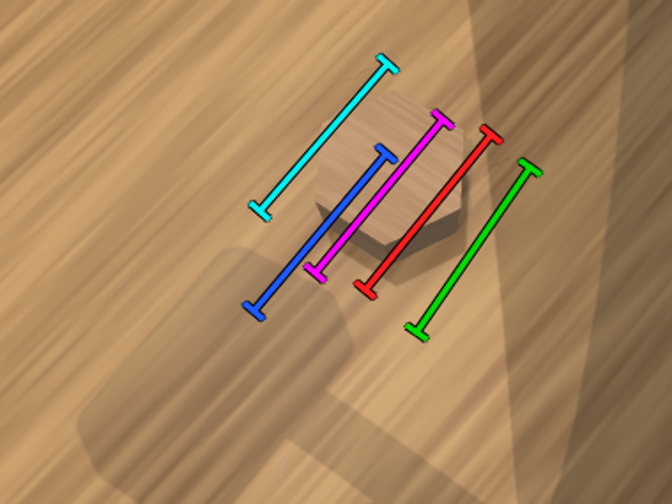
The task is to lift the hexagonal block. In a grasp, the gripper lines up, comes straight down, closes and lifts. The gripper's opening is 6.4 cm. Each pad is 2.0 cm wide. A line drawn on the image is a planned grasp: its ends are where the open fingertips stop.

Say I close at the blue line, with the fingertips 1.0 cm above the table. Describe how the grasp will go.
A finger hits the hexagonal block on the way in.
